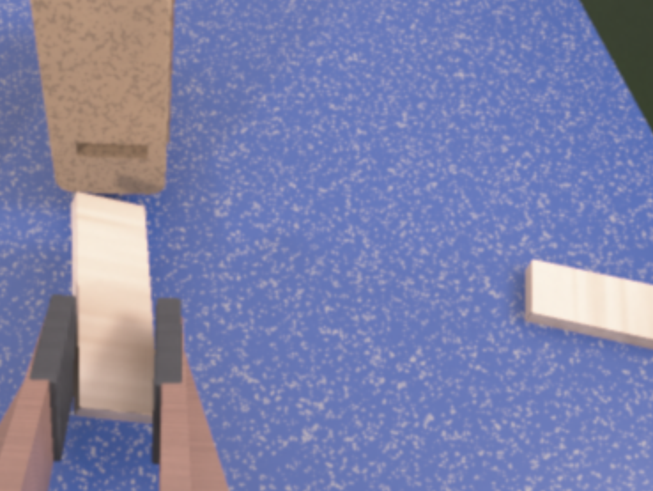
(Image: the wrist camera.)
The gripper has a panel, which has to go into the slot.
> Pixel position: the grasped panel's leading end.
x=108, y=204
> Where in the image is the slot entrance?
x=111, y=151
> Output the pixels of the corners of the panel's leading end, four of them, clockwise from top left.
x=76, y=191, x=143, y=206, x=137, y=216, x=71, y=202
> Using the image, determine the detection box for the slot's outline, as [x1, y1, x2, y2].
[75, 142, 147, 159]
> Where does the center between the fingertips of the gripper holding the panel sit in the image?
x=116, y=334
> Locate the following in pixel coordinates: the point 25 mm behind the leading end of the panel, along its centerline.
x=111, y=280
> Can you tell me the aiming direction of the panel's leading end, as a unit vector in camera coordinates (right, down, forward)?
[-0.08, -0.85, 0.53]
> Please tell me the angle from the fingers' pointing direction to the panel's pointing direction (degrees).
27
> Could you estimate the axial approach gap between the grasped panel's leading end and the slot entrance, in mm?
15.9
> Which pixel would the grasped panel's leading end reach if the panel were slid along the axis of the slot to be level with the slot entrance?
x=111, y=160
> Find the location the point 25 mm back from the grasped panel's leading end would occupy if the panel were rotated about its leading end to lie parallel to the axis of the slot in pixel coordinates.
x=102, y=280
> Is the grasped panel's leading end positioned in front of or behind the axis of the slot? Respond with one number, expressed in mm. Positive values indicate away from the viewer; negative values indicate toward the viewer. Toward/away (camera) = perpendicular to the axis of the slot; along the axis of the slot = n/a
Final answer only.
3.8
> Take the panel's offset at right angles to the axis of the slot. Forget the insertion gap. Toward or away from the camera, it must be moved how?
Toward the camera
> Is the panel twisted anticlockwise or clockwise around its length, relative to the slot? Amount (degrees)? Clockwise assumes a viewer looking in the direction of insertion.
21 degrees clockwise
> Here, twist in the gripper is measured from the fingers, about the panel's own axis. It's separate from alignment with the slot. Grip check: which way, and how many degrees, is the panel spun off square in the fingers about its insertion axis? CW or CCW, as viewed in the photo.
CW 21°
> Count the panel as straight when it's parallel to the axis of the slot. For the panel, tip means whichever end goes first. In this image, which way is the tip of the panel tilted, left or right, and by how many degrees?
Left, 5 degrees
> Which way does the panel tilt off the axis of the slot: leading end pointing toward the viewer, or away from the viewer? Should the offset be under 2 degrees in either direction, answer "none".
none
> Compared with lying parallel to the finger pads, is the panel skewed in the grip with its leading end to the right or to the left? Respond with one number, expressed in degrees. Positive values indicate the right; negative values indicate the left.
-5
